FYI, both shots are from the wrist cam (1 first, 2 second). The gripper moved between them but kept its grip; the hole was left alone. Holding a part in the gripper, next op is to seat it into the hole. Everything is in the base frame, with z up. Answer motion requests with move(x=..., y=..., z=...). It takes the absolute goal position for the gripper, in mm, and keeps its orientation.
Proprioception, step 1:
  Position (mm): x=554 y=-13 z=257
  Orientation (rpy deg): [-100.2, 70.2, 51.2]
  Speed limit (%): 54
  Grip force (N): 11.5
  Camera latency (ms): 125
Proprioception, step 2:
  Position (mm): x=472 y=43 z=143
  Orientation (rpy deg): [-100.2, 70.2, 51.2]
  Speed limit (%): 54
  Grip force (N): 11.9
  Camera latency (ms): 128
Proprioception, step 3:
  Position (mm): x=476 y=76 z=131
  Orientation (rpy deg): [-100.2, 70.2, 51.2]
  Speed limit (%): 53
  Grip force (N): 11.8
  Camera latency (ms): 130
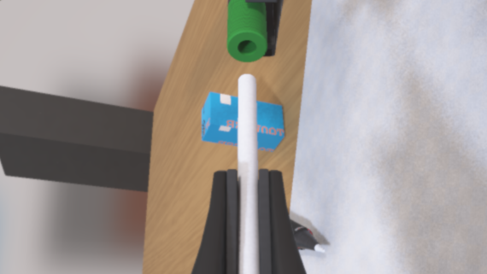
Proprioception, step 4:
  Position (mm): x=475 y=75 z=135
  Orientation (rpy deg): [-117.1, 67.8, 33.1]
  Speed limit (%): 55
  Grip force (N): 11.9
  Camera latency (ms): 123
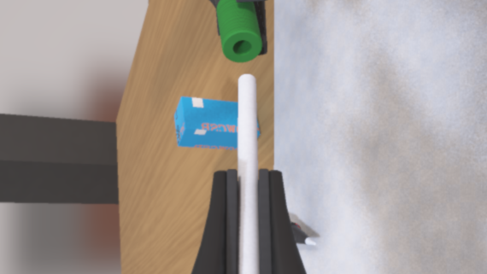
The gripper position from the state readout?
x=475 y=75 z=135
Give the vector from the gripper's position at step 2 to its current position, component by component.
x=3 y=32 z=-8
